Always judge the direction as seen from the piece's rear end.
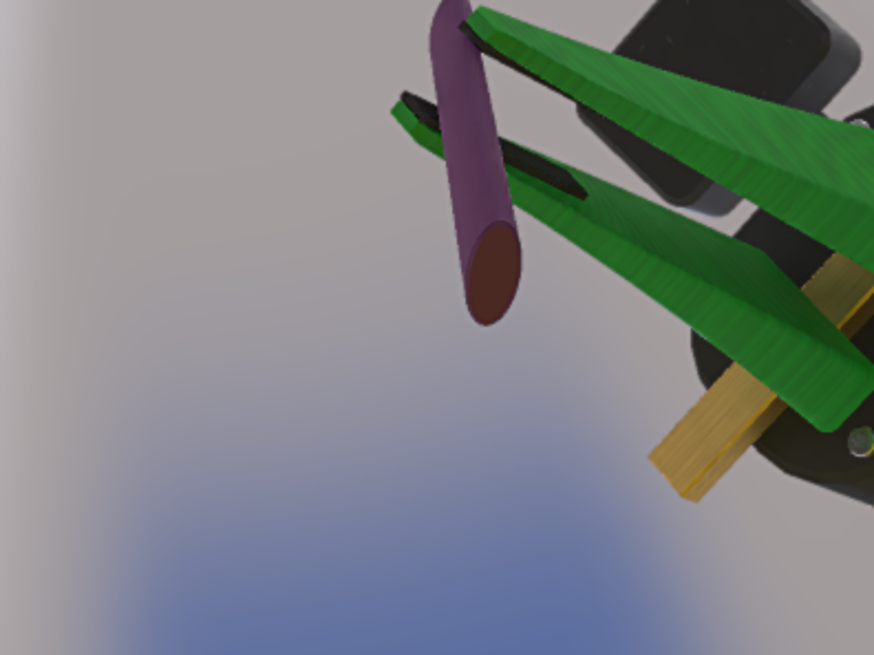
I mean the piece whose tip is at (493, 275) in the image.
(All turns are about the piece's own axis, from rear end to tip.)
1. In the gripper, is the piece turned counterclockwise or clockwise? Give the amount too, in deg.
31° clockwise
